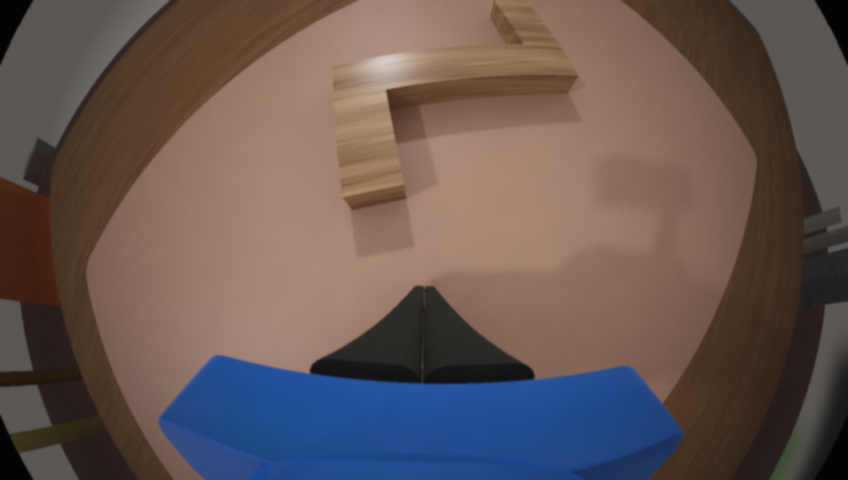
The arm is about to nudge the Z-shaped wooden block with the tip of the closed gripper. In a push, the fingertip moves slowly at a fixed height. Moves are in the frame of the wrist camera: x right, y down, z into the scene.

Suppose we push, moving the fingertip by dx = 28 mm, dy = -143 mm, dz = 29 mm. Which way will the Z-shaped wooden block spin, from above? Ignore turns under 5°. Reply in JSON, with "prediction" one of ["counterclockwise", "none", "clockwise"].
{"prediction": "none"}

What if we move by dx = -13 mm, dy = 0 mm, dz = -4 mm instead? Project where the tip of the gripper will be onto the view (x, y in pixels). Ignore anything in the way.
(394, 300)

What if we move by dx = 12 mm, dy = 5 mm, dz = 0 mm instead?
(449, 308)

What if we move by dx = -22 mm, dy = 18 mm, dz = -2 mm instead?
(377, 337)
